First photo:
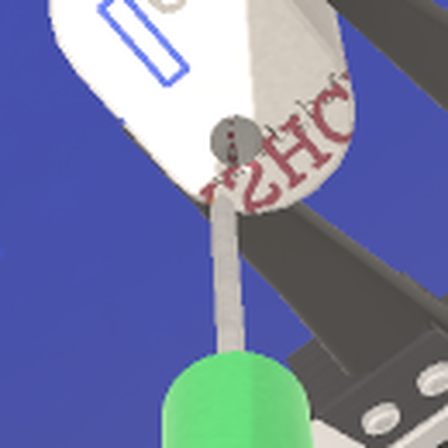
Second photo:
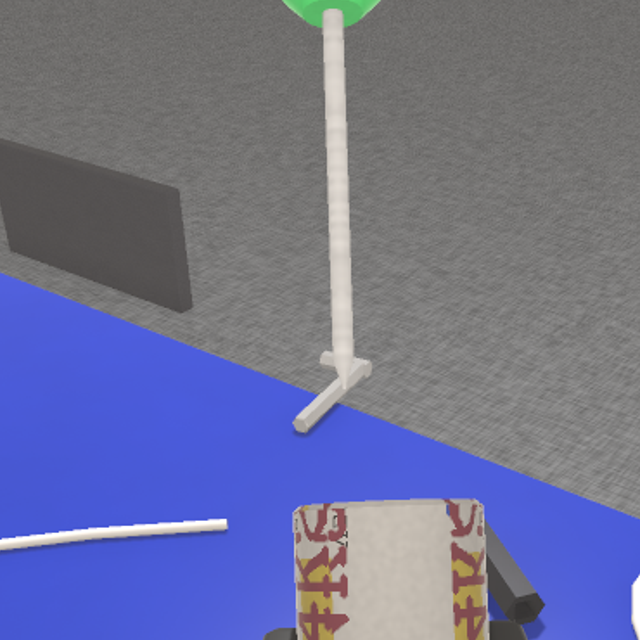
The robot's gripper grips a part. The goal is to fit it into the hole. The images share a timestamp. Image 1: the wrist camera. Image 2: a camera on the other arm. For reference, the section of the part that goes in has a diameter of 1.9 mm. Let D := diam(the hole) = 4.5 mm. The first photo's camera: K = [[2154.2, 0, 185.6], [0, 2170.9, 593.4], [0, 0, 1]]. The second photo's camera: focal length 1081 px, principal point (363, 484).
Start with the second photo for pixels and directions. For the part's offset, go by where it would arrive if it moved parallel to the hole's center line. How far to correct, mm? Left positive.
-1.3 mm
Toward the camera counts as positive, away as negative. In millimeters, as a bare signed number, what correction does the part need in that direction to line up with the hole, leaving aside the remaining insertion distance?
0.8
